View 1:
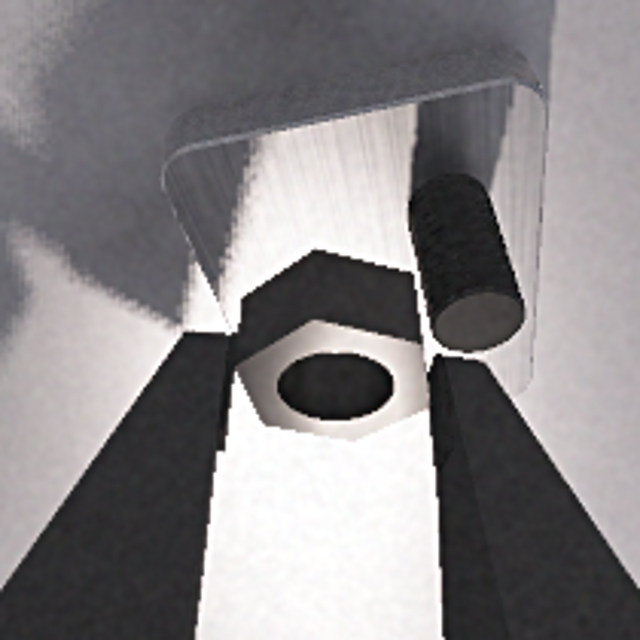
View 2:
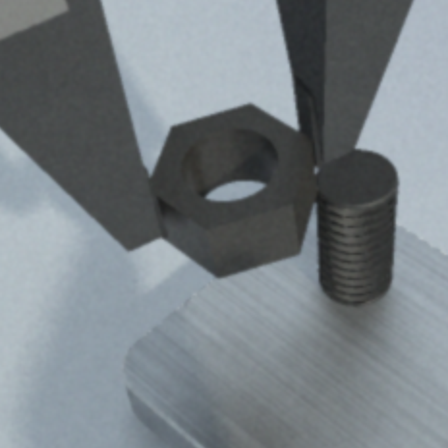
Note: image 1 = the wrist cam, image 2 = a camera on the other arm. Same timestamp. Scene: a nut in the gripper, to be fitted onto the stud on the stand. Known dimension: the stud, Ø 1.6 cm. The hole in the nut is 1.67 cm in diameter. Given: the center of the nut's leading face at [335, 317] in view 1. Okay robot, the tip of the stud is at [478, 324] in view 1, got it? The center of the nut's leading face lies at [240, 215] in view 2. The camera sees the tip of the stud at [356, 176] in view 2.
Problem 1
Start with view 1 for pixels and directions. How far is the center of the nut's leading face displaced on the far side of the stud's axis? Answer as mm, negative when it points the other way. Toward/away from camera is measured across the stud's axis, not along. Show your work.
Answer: View 1: leading end at [335, 317], stud at [478, 324]
View 2: leading end at [240, 215], stud at [356, 176]
Let g be the gap along the axis, d the offset away from view 1's camera, and s the offset to the right in view 1
s ≈ -21.8 mm
In view 1 it looks -6.7 mm out along the axis: 0.77 g + 0.63 d + 0.08 s = -6.7
In view 2 it looks -7.1 mm out along the axis: 0.71 g - 0.45 d + 0.54 s = -7.1
Solving: g = 0.9 mm, d = -9.0 mm
Answer: -9.0
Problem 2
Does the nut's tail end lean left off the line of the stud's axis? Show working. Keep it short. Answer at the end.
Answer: Leading end at [335, 317]
10 mm back along its center line: [336, 368]
If it were straight, that would be at [340, 368]
The difference has a component of 4.3 px left
At about 6.85 px/mm, that's 4.3 / 6.85 = 0.6 mm
Its tail end leans asin(0.6 / 10) = 3° that way, so its leading end points right
Answer: yes
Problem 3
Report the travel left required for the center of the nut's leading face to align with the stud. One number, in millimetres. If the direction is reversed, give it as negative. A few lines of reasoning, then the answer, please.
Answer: Leading end at [335, 317], stud at [478, 324]
Gap along the axis ≈ 1.0 mm
Pushed straight on, it lands at [335, 312]
Its miss has a component of 138.8 px left
Scale that way ≈ 6.36 px/mm
Offset = 138.8 / 6.36 = 21.8 mm
Answer: -21.8
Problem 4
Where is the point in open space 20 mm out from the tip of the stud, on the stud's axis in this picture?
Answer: [506, 428]
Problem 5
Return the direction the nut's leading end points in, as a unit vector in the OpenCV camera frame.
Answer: [0.00, -0.79, 0.62]
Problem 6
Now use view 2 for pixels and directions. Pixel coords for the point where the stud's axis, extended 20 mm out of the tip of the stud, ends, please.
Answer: [358, 92]
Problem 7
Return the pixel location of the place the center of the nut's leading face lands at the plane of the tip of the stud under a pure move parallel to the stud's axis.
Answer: [240, 219]
